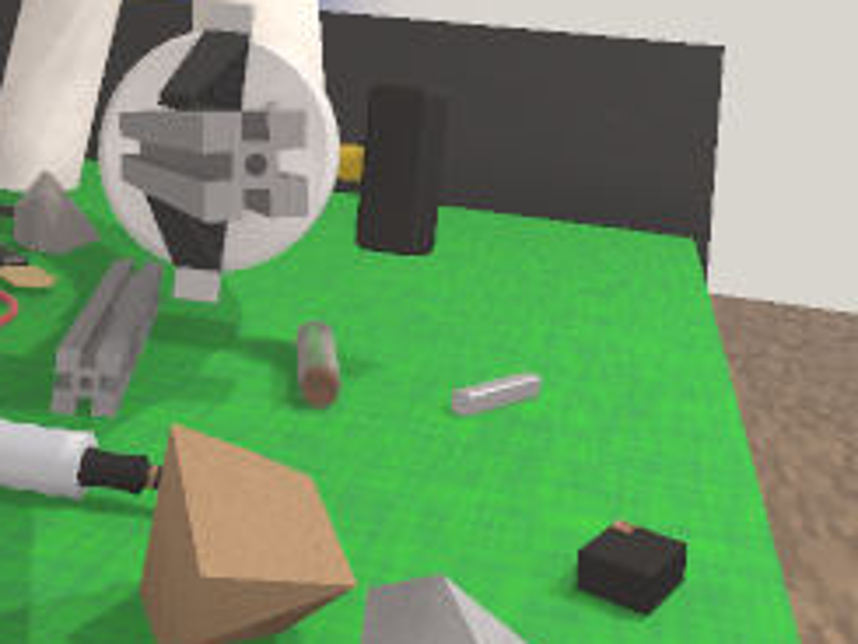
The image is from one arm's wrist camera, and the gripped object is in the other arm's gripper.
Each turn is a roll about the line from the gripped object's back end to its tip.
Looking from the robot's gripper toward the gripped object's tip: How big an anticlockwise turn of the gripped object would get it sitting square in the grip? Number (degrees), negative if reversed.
+9
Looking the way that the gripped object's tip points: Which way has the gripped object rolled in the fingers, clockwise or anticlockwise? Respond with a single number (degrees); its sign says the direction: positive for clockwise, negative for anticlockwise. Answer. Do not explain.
+9
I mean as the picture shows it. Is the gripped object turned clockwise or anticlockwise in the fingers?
Anticlockwise
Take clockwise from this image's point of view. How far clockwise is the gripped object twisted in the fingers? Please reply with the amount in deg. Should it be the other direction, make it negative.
-9
